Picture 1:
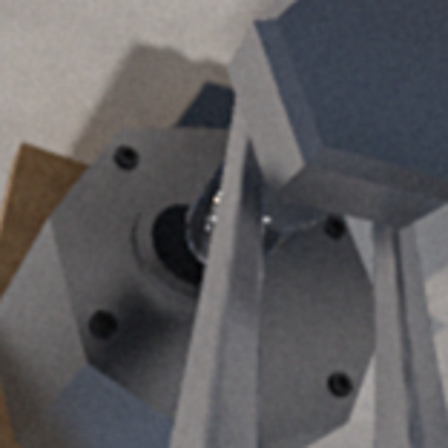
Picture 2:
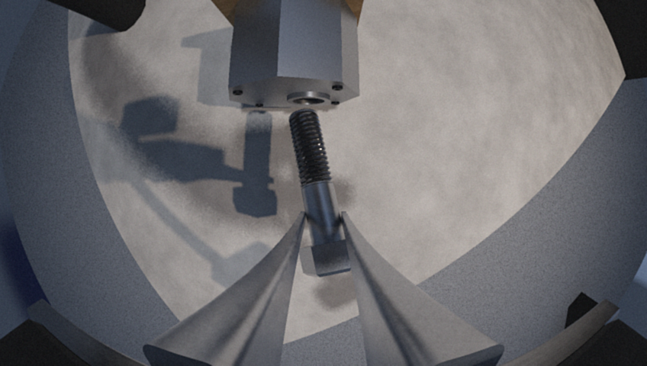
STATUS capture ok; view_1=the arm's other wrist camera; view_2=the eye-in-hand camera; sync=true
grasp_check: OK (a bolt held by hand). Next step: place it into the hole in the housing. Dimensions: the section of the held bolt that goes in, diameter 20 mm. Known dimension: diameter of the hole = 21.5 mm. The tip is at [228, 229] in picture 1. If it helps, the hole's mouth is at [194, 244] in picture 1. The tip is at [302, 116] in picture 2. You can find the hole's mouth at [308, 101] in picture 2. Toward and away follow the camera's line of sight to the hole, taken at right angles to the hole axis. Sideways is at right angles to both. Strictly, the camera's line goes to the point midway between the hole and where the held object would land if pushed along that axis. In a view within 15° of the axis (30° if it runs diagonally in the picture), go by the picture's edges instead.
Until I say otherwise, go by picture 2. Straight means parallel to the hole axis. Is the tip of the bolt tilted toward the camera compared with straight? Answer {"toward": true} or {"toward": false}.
{"toward": false}
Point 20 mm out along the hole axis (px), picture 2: [308, 131]
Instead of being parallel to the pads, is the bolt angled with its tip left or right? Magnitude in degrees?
Left, 12°
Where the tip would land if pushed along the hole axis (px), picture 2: [303, 101]
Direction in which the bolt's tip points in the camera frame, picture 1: [-0.31, 0.32, 0.90]
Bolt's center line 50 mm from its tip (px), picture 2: [317, 189]
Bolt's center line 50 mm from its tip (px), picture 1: [290, 167]
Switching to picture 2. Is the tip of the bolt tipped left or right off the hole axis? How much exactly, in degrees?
Left, 10°
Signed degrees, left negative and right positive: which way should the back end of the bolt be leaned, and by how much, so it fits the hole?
-10°
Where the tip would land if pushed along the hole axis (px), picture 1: [208, 251]
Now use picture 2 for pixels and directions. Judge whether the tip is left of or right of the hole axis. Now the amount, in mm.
Left, 3.6 mm
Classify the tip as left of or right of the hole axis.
Left
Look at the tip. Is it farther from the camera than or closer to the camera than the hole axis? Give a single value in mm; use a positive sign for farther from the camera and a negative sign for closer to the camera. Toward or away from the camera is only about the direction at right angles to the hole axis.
-0.3
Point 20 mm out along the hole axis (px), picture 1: [234, 199]
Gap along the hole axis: 10.1 mm
